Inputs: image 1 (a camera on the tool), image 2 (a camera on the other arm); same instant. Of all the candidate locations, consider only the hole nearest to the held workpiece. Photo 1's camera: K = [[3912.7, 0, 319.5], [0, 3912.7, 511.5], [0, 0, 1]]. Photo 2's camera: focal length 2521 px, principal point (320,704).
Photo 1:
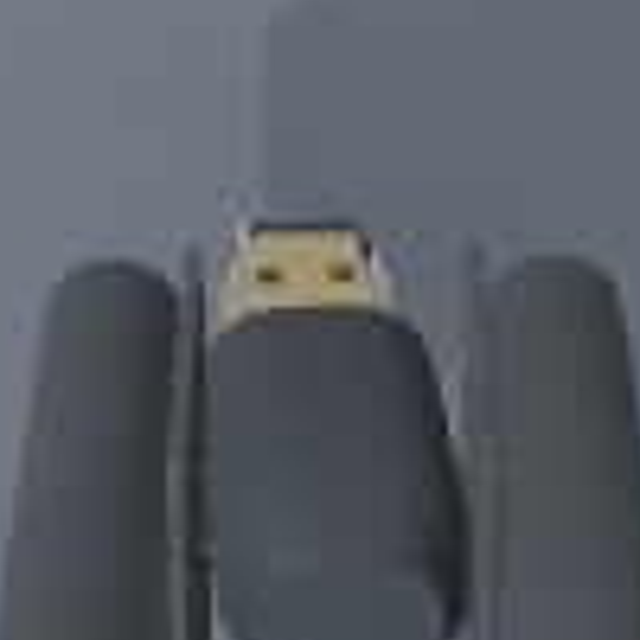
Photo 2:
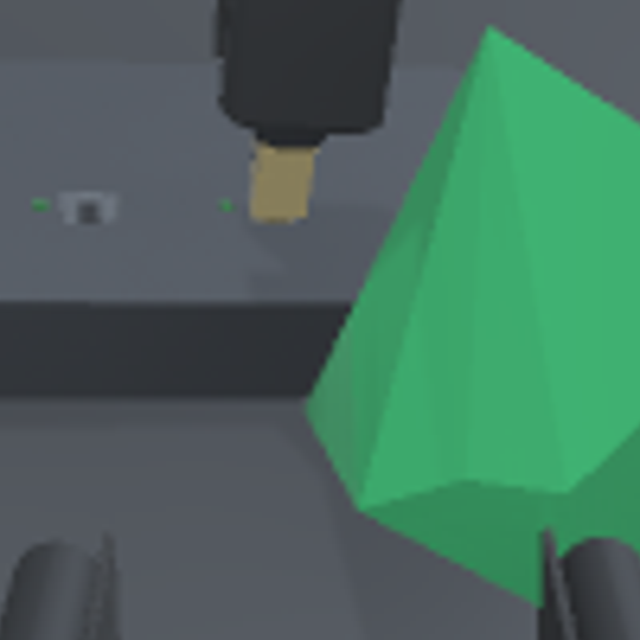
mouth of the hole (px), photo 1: (303,293)
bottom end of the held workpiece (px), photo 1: (299,299)
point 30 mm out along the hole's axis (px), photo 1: (269,578)
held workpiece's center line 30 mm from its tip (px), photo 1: (344,564)
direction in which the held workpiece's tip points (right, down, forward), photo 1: [-0.07, -0.43, 0.90]
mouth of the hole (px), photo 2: (277,209)
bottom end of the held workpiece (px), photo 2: (277,204)
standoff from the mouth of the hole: 0.6 mm
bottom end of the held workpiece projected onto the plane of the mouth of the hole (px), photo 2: (276,208)
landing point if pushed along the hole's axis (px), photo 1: (299,294)
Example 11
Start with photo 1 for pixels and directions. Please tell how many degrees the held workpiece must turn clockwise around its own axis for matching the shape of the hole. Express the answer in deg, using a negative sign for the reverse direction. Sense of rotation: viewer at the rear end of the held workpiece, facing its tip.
-3
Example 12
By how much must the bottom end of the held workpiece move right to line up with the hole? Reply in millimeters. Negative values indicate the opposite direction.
0.2
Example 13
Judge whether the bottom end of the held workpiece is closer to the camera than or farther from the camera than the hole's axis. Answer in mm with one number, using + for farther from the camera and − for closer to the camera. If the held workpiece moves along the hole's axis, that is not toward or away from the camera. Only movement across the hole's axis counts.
0.1
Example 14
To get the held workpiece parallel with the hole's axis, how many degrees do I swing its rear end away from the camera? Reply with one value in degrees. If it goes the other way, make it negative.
3
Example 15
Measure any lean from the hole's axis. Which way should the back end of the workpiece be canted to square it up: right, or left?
It should be canted left.
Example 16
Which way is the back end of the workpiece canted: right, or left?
It's canted right.
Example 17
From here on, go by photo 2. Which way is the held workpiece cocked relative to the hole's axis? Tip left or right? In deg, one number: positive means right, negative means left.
-3
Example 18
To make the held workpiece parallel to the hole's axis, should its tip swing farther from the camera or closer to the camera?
closer
